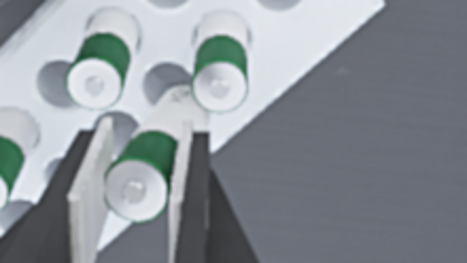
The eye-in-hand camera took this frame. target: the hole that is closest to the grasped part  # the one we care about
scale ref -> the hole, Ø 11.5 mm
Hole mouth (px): (167, 88)
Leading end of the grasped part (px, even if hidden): (185, 111)
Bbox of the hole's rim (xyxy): [141, 63, 194, 112]
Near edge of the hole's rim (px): (171, 63)
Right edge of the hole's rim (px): (194, 92)
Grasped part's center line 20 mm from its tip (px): (165, 142)
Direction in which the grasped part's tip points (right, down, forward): [0.13, -0.32, 0.94]
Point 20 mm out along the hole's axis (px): (160, 127)
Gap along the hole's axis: 17 mm
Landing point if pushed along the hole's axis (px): (189, 78)
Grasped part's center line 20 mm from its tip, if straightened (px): (179, 157)
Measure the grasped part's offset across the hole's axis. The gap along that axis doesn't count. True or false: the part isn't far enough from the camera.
True
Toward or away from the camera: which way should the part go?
Away from the camera
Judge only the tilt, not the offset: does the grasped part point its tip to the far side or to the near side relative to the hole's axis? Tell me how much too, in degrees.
7 deg to the far side
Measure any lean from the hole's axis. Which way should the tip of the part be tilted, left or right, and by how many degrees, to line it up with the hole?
Left, 8 degrees
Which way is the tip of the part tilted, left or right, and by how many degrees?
Right, 8 degrees
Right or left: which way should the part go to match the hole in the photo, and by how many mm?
Left, 4 mm
